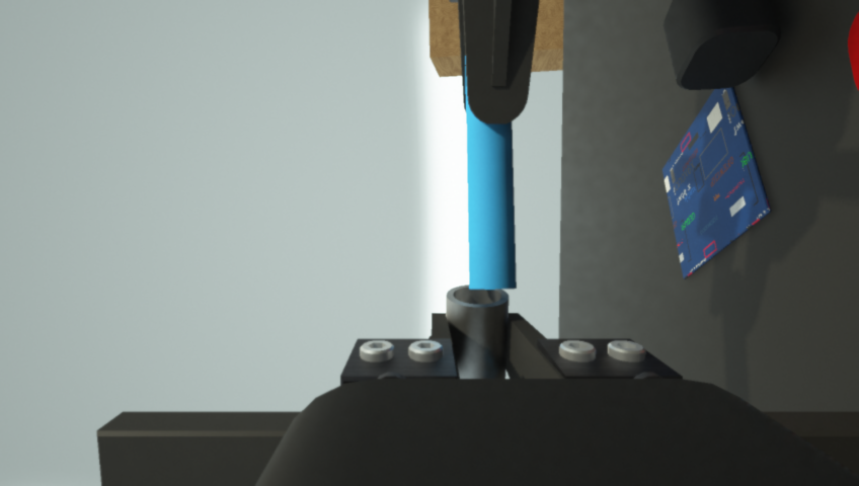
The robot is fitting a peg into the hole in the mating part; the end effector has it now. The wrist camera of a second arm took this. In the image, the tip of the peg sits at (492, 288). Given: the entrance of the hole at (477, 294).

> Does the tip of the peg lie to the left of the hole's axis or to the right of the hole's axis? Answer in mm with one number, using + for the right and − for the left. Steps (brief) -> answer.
Tip at (492, 288), hole at (477, 294)
Gap along the axis ≈ 2.0 mm
Pushed straight in, it lands at (492, 296)
Its miss has a component of 15.1 px to the right
Scale that way ≈ 4.25 px/mm
Offset = 15.1 / 4.25 = 3.6 mm
=> 3.6
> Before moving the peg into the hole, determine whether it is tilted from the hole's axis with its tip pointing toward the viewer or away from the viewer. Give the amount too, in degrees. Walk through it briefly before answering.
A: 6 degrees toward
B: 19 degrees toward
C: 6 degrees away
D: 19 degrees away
If it were straight, the peg would be seen about 69° from end-on
It's seen about 88° from end-on
Its rear end leans 88 - 69 = 19° away from the viewer, so its tip points toward the viewer
=> B
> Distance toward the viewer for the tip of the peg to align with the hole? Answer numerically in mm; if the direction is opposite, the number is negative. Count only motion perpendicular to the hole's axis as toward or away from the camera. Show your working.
Tip at (492, 288), hole at (477, 294)
Gap along the axis ≈ 2.0 mm
Pushed straight in, it lands at (492, 296)
Its miss has a component of 0.7 px toward the viewer
Scale that way ≈ 1.55 px/mm
Offset = 0.7 / 1.55 = 0.5 mm
=> -0.5
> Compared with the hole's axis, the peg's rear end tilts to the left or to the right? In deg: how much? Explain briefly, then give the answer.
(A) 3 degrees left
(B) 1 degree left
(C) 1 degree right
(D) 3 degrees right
Tip at (492, 288)
30 mm back along its center line: (489, 163)
If it were straight, that would be at (496, 159)
The difference has a component of 6.3 px to the left
At about 4.4 px/mm, that's 6.3 / 4.4 = 1.4 mm
Its rear end leans asin(1.4 / 30) = 3° that way, so its tip points to the right
=> A
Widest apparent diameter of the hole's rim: 48 px
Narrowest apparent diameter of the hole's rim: 18 px
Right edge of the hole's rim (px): (501, 296)
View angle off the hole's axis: 69 degrees
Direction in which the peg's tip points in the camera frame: [0.01, 1.00, -0.09]
